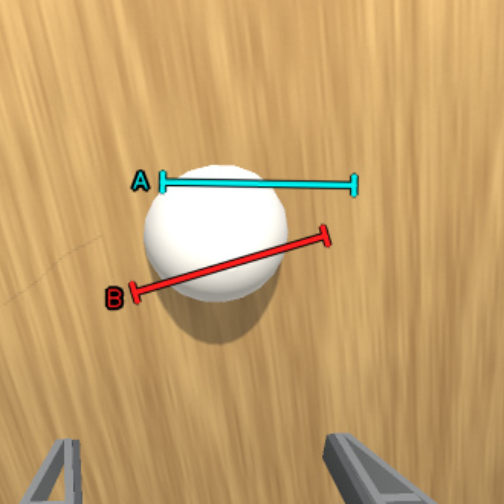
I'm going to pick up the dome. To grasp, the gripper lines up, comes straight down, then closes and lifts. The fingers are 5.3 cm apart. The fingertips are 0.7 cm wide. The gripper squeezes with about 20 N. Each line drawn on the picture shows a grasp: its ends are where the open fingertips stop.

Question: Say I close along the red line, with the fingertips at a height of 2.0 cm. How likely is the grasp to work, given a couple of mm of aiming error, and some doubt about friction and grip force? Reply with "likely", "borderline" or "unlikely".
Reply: unlikely
